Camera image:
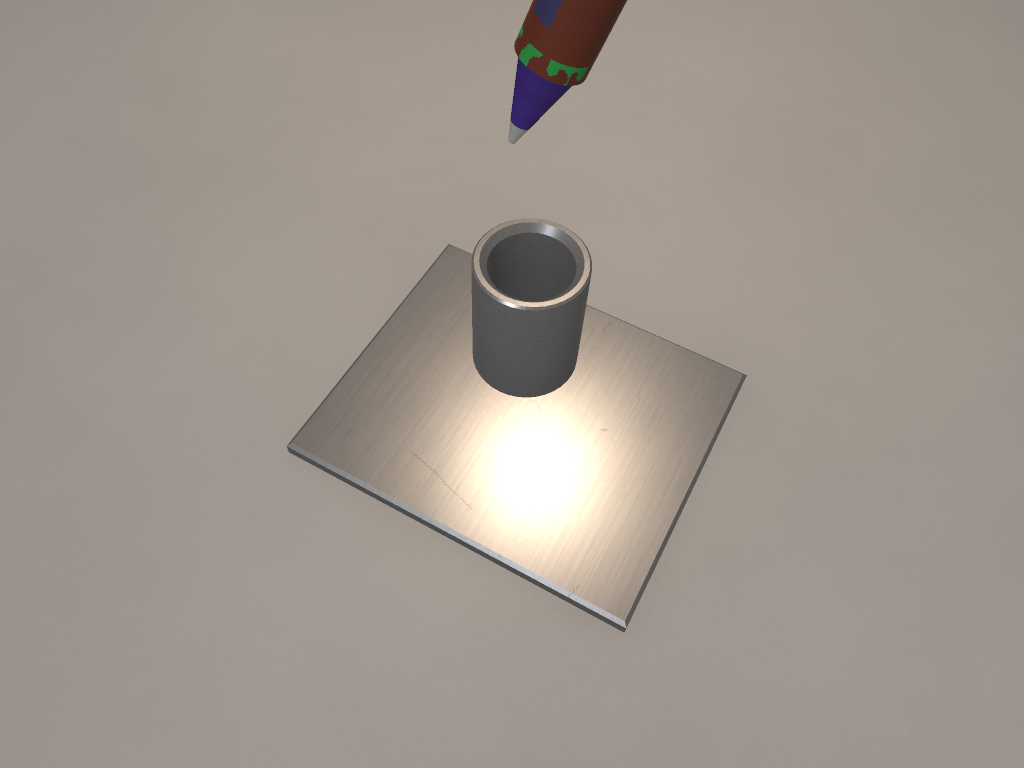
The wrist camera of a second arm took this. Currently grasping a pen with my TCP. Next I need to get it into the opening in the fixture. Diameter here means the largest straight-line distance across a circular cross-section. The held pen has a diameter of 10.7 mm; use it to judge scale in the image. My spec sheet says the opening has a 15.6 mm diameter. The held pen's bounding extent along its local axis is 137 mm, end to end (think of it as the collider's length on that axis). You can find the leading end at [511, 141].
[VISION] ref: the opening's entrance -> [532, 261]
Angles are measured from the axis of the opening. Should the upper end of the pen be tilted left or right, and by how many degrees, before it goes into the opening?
Left, 20 degrees
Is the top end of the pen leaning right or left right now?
Right
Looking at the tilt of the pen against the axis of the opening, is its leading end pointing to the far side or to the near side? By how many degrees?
Near side, 6°
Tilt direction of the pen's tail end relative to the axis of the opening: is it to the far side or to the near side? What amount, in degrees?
Far side, 6°
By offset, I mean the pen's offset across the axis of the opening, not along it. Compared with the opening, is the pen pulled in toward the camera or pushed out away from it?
Pushed out
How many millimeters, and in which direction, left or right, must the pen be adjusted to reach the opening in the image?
4.3 mm, right
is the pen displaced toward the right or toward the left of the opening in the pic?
toward the left
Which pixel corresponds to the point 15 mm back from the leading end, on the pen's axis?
[553, 53]
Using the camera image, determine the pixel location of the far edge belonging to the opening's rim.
[533, 227]
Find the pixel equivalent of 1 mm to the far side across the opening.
4.4
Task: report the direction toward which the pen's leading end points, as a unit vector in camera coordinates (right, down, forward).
[-0.38, 0.57, 0.73]
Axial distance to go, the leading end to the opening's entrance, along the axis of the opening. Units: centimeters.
2.52 cm
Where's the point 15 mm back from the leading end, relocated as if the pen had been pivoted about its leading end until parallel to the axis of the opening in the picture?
[515, 52]
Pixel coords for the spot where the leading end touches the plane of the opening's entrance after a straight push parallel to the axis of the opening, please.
[507, 256]
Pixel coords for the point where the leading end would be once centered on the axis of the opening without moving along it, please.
[540, 146]
